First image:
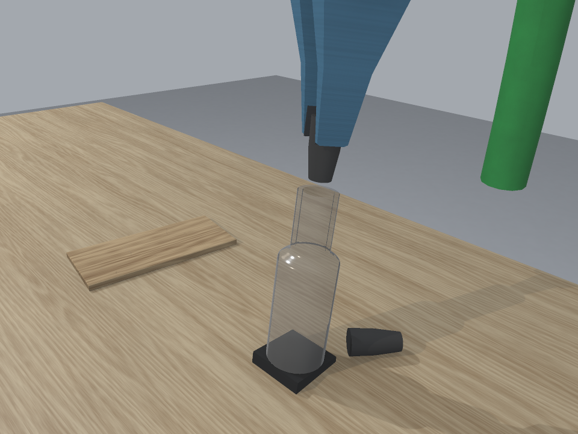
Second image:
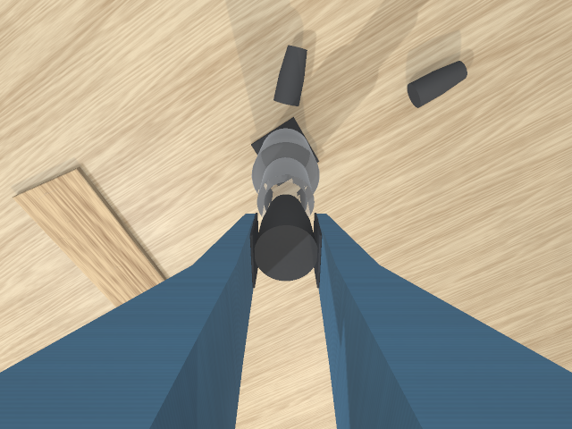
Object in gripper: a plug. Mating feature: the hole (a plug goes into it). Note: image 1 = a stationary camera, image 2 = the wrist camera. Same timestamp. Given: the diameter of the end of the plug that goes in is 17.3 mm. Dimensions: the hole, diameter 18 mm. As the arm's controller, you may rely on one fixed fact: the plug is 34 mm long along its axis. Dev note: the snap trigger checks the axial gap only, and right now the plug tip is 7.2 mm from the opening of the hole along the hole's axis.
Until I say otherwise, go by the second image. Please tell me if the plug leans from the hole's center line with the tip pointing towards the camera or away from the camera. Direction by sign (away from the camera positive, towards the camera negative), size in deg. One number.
0
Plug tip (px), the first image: [319, 179]
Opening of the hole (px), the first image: [318, 191]
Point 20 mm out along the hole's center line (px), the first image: [323, 156]
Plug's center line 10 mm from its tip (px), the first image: [322, 161]
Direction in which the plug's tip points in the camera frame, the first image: [-0.11, 0.92, 0.37]
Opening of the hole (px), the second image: [285, 203]
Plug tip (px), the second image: [285, 209]
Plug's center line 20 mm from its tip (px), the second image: [285, 232]
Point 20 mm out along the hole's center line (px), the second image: [285, 222]
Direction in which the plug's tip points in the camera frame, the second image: [0.00, -0.38, 0.92]
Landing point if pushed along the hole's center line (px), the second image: [285, 203]
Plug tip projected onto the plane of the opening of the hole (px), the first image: [318, 191]
